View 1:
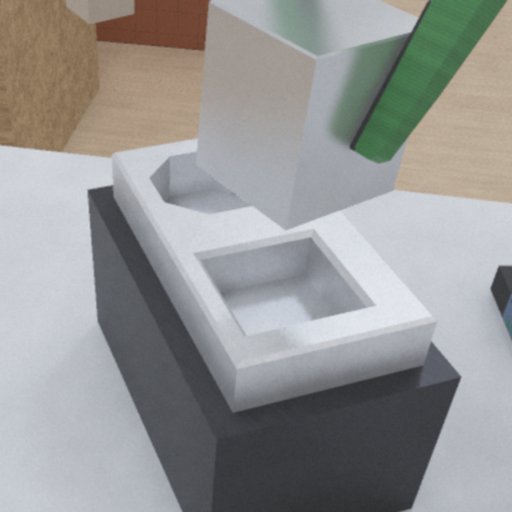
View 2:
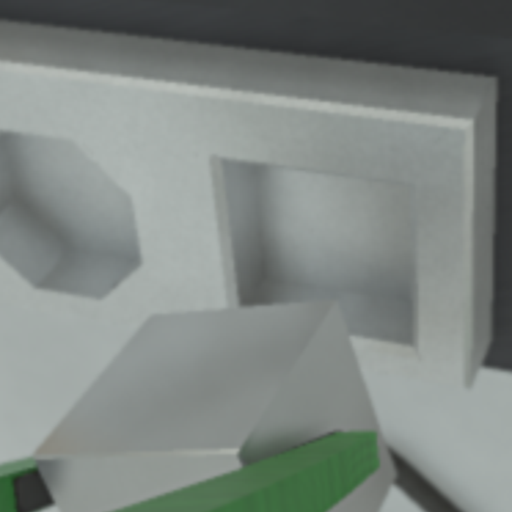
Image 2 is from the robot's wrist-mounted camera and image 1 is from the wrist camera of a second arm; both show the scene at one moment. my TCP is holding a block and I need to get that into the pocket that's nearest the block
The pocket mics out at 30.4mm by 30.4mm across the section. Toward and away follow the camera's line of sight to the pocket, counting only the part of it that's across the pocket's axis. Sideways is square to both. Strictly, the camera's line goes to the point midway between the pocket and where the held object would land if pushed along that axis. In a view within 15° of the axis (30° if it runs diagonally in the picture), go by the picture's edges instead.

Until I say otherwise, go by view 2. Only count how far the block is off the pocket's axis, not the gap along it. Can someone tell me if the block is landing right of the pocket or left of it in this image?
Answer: It's landing right of it.

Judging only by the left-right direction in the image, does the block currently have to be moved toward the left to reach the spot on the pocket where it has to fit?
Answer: Yes

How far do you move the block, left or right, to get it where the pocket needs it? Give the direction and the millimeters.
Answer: 5.0 mm left

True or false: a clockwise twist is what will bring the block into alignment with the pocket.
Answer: True

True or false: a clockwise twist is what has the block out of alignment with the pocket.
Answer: False

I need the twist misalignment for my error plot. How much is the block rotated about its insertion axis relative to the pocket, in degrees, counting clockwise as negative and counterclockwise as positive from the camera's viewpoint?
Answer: 16°

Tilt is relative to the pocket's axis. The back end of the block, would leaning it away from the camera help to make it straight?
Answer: Yes

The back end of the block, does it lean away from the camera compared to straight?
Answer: No

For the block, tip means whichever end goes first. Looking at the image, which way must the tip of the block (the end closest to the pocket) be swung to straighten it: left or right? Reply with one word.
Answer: left

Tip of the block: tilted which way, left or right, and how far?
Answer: 2° to the right
